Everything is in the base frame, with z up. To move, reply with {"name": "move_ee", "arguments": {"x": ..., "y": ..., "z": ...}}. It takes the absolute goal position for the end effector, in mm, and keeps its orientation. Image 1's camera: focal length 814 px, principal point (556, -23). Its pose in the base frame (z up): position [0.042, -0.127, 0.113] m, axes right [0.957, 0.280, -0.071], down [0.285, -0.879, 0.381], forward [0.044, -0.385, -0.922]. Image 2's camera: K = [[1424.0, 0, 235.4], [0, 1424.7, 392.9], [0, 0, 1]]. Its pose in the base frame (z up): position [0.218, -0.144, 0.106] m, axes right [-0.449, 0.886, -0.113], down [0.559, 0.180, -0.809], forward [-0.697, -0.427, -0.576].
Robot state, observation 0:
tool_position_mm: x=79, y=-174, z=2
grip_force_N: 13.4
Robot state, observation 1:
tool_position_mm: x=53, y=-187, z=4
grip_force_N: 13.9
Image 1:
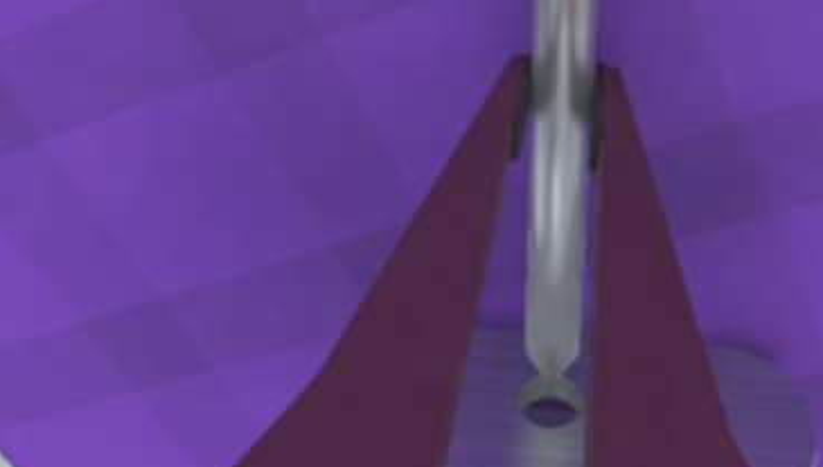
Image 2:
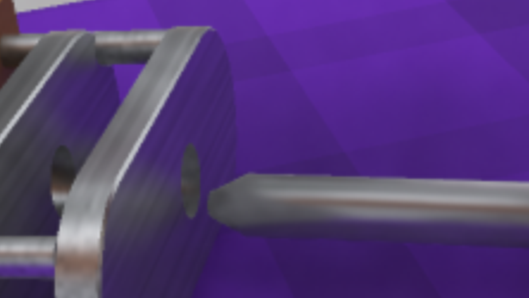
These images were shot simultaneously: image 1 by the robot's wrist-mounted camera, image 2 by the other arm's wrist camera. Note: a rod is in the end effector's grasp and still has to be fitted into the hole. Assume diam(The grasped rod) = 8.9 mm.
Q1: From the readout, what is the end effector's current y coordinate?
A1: -187 mm
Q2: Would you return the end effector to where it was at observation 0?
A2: {"name": "move_ee", "arguments": {"x": 79, "y": -174, "z": 2}}
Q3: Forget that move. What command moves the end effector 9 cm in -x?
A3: {"name": "move_ee", "arguments": {"x": -37, "y": -187, "z": 4}}
